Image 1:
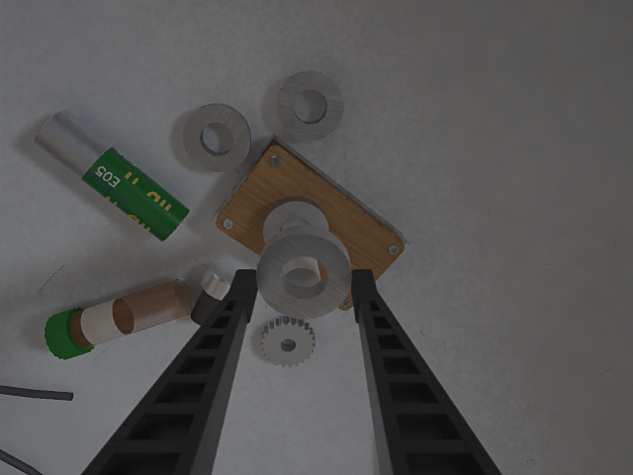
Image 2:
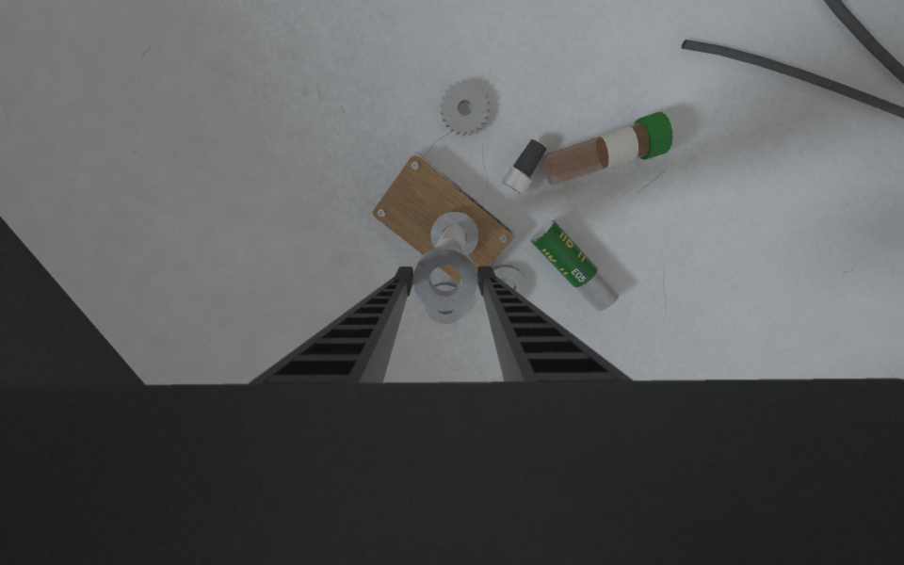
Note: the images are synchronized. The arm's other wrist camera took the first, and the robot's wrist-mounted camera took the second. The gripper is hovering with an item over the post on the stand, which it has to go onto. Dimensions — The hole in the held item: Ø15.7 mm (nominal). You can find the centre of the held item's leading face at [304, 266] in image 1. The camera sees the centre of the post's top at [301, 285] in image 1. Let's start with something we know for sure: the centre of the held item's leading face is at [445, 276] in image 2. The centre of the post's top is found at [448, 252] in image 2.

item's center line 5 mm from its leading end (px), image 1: [304, 273]
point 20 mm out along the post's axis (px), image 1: [304, 316]
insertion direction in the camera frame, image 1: [-0.08, -0.39, 0.92]
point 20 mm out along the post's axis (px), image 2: [445, 261]
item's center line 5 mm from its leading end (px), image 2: [445, 279]
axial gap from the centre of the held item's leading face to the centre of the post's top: 6 mm
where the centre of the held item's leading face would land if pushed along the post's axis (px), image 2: [446, 272]
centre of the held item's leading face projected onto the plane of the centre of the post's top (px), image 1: [303, 258]
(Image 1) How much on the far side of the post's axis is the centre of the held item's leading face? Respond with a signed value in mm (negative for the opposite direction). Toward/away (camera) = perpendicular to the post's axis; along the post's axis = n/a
-11
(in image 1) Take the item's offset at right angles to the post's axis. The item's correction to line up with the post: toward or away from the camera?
Away
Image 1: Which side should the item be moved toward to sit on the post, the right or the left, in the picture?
left
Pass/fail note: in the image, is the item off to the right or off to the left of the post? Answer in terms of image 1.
Off to the right
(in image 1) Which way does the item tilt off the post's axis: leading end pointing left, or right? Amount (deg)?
4° right
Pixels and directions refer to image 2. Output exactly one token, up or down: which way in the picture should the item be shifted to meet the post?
up
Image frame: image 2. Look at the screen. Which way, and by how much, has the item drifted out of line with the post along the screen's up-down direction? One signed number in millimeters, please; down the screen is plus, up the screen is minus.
+11 mm
